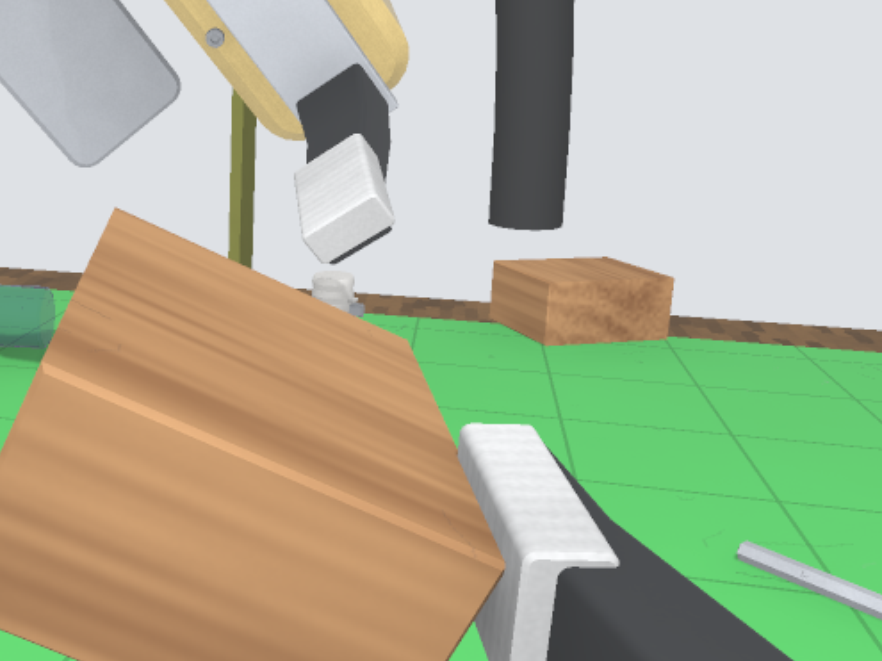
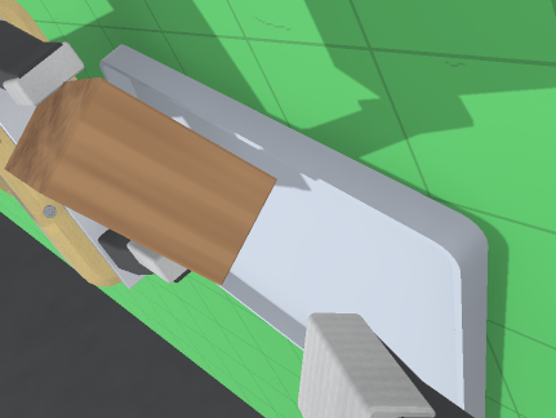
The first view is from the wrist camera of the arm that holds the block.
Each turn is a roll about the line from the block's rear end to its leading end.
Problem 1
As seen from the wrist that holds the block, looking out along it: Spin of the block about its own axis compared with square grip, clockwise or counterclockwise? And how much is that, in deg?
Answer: clockwise, 24°
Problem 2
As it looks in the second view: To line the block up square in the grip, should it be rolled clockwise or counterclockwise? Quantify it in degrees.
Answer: clockwise, 24°
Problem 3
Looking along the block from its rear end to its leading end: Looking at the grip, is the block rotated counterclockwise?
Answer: no
